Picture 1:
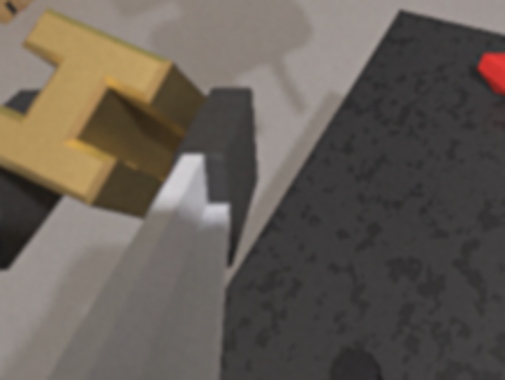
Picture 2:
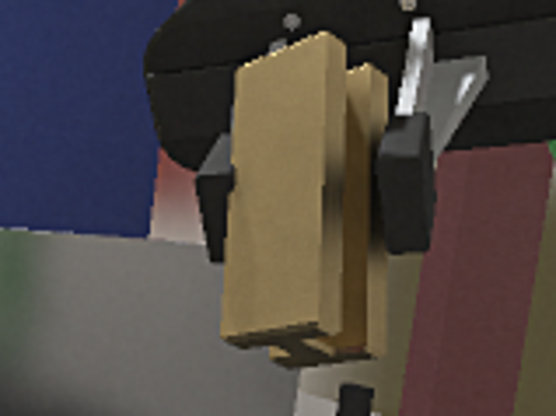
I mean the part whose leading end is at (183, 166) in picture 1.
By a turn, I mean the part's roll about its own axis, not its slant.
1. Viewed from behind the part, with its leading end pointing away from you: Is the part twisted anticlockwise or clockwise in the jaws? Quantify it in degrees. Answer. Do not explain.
clockwise, 23.6°

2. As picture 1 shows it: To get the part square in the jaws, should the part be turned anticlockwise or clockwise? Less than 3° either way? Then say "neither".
anticlockwise

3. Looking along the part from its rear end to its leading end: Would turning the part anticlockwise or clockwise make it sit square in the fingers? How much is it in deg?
anticlockwise, 23.6°

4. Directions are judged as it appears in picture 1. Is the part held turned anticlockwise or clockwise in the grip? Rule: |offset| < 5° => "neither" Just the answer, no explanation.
clockwise
